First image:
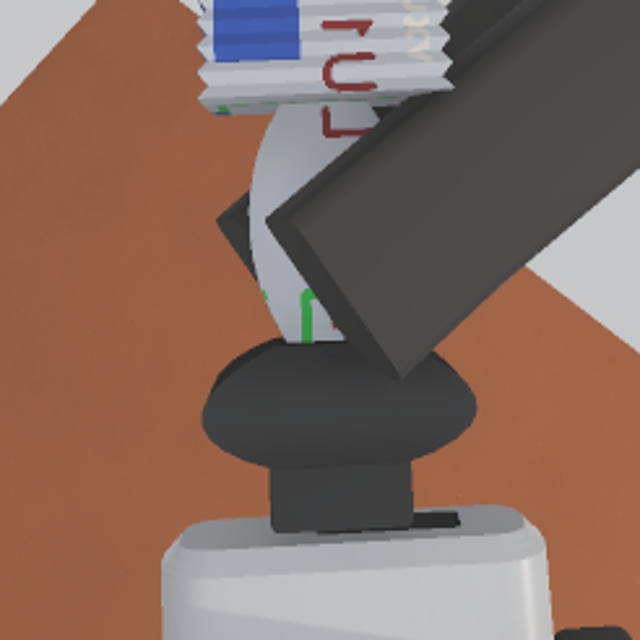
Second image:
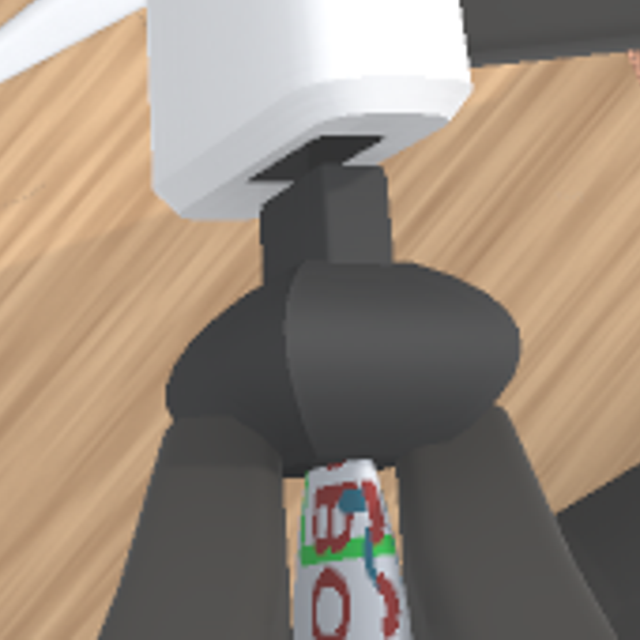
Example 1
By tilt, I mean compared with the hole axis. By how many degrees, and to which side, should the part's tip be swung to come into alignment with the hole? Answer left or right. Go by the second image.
2 degrees, left
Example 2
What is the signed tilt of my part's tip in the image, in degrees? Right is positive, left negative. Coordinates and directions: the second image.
2°
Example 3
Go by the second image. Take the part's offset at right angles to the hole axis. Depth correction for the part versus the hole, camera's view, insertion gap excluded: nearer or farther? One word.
nearer
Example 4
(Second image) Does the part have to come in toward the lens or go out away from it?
in
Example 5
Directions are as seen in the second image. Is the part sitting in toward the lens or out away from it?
out
